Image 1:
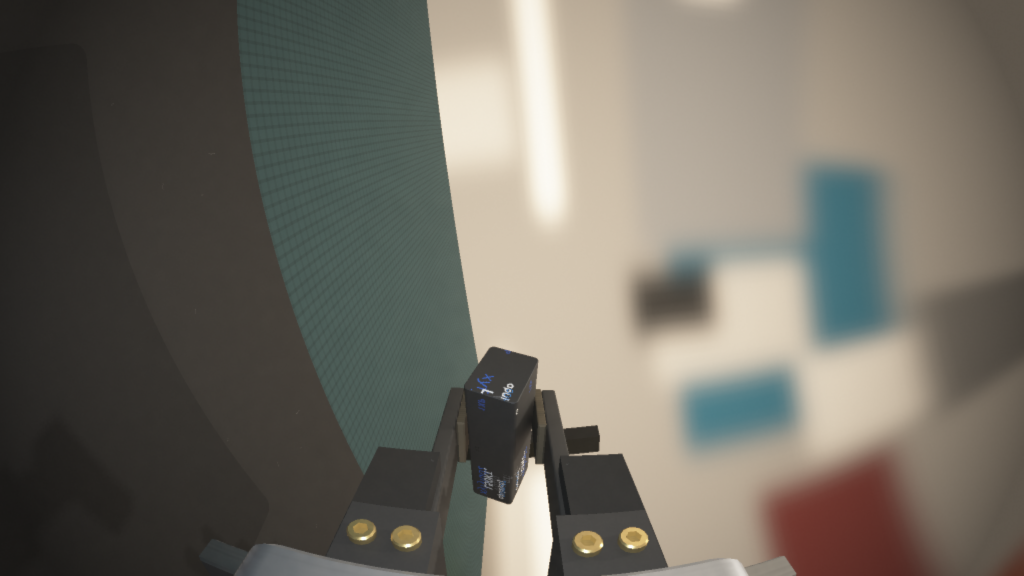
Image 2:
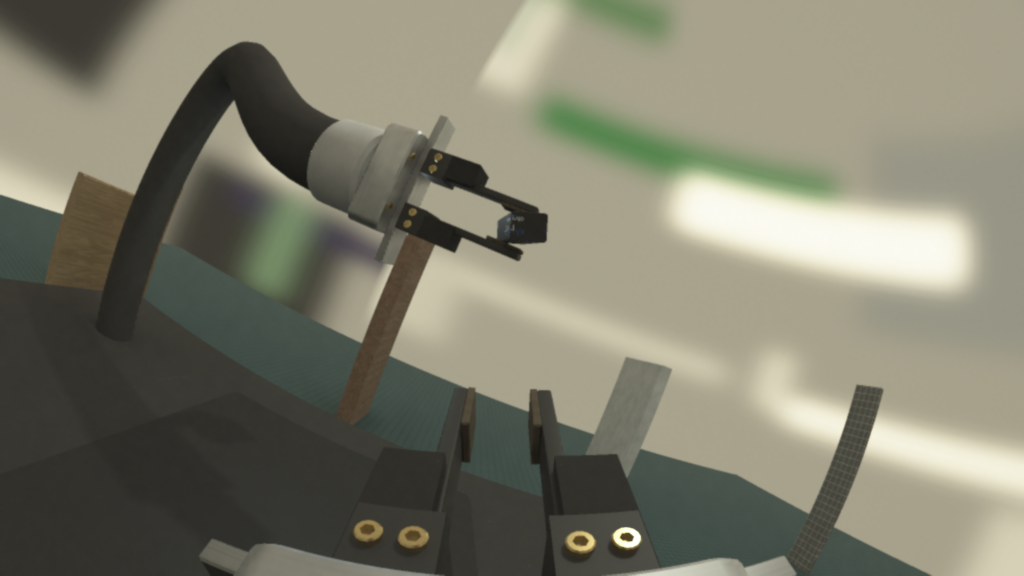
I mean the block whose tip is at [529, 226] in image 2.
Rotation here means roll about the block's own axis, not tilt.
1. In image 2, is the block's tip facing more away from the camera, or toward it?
toward
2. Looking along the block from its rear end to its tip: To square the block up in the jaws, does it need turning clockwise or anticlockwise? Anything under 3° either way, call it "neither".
anticlockwise
